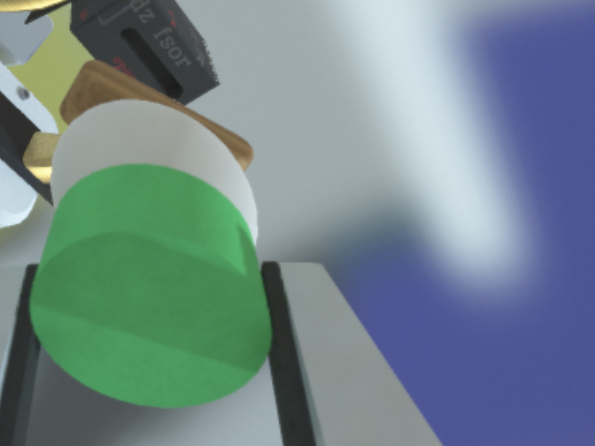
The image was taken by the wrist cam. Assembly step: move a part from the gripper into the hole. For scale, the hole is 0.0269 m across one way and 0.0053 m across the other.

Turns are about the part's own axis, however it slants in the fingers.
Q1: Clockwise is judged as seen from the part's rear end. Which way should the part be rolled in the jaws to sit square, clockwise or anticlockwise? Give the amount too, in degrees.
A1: Anticlockwise, 30 degrees

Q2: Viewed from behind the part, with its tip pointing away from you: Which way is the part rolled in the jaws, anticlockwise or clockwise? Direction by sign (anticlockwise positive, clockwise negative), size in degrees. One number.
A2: -30

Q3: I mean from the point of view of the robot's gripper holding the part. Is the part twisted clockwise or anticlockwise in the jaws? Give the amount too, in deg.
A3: Clockwise, 30 degrees
